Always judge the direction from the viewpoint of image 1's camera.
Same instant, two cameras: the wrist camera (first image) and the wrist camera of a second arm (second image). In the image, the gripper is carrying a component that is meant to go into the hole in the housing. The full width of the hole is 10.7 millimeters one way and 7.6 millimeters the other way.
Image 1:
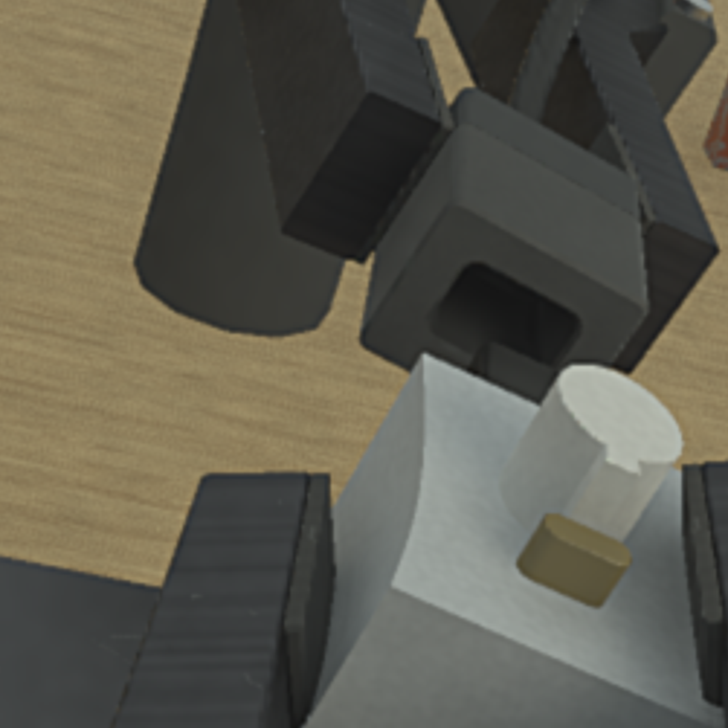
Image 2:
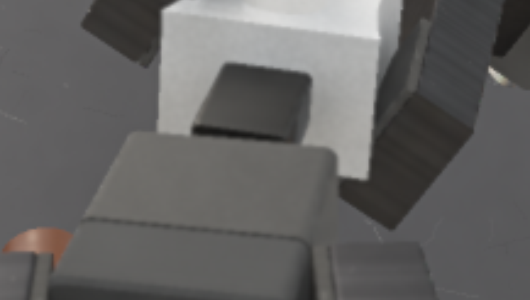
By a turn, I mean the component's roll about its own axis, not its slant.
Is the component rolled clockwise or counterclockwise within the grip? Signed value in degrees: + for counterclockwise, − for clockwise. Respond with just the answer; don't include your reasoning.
-29
